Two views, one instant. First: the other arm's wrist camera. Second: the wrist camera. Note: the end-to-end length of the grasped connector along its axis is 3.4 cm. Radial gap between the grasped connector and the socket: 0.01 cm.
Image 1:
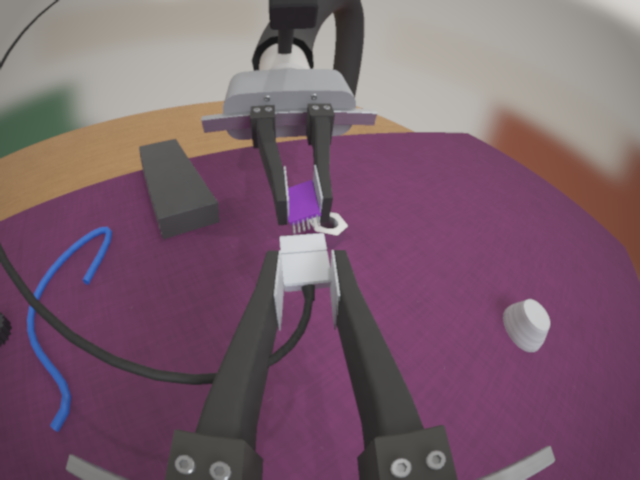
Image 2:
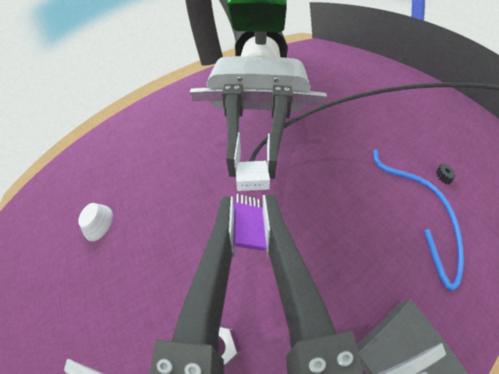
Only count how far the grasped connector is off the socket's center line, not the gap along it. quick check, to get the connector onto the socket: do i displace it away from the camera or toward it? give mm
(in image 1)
toward the camera, 3.4 mm

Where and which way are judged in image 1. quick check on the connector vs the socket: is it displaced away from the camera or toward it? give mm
away from the camera, 3.4 mm

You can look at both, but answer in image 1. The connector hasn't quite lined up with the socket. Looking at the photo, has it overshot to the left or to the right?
It has overshot to the right.

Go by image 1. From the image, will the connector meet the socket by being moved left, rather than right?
Yes

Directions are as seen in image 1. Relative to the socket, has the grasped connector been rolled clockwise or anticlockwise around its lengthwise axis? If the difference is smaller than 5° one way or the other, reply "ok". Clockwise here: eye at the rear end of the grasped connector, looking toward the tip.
Clockwise

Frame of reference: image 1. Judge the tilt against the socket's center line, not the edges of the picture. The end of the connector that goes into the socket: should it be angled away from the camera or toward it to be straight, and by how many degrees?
Away from the camera, 5.9°

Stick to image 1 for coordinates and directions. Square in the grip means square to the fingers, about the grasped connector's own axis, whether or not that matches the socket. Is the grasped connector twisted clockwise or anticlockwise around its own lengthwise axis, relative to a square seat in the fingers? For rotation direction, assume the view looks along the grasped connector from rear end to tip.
Clockwise
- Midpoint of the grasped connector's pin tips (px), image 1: [306, 230]
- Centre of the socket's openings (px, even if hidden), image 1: [301, 239]
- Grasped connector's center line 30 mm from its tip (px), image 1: [300, 190]
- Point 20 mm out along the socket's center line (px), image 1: [297, 206]
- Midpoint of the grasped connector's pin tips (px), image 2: [248, 197]
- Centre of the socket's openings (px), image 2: [253, 185]
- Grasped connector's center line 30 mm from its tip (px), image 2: [249, 239]
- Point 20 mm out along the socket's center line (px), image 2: [255, 207]
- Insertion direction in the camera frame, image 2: [-0.01, -0.58, 0.81]
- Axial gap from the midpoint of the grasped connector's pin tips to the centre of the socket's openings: 7.4 mm
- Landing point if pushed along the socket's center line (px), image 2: [247, 189]
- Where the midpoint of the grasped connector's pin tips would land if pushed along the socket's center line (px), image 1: [308, 242]

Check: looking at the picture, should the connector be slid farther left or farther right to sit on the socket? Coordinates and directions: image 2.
Farther right

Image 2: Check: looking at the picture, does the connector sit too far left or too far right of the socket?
Too far left
